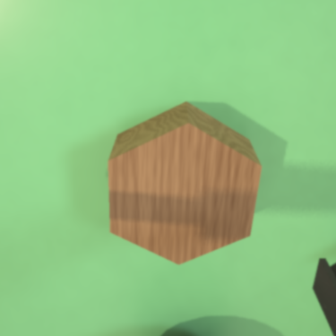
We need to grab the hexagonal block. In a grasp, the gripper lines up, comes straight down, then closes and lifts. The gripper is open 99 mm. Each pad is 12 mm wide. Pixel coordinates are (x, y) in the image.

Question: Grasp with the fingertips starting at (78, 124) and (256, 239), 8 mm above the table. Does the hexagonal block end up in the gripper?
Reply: Yes
